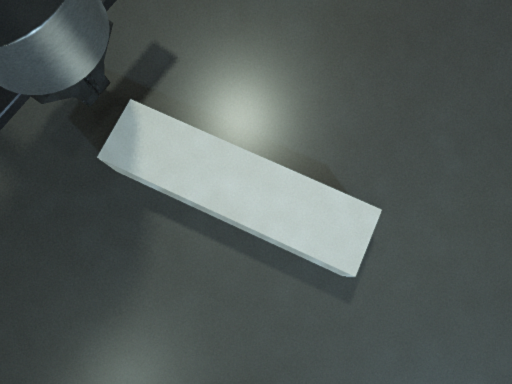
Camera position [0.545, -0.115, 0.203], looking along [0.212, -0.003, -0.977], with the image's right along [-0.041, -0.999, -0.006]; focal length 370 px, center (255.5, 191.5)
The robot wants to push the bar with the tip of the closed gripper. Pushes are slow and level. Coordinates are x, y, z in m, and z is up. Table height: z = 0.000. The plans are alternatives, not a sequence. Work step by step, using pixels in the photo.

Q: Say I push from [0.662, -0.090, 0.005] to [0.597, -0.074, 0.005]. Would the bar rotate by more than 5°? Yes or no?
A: Center of mass: [238, 189]
Path: [208, 71] to [181, 179]
Looking along the push, its line passes 0.033 m right of the center of mass.
Pushing on the right turns it counterclockwise.
Answer: Yes

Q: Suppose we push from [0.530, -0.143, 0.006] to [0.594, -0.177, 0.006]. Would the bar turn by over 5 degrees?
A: Center of mass: [238, 189]
Path: [315, 300] to [366, 176]
Looking along the push, its line passes 0.060 m right of the center of mass.
Pushing on the right turns it counterclockwise.
Answer: Yes

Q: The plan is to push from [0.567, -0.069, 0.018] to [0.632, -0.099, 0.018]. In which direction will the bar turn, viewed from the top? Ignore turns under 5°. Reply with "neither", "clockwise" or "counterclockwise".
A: Center of mass: [238, 189]
Path: [166, 230] to [222, 108]
Looking along the push, its line passes 0.025 m left of the center of mass.
Pushing on the left turns it clockwise.
Answer: clockwise

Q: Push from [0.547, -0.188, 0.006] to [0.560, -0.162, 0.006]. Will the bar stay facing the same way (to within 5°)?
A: Center of mass: [238, 189]
Path: [398, 262] to [345, 238]
Looking along the push, its line passes 0.001 m right of the center of mass.
That leaves almost no lever to turn it.
Answer: Yes

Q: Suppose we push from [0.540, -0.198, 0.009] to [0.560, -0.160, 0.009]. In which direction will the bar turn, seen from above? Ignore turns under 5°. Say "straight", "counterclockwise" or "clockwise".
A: Center of mass: [238, 189]
Path: [421, 274] to [343, 239]
The line of the push goes through the center of mass.
That leaves almost no lever to turn it.
Answer: straight
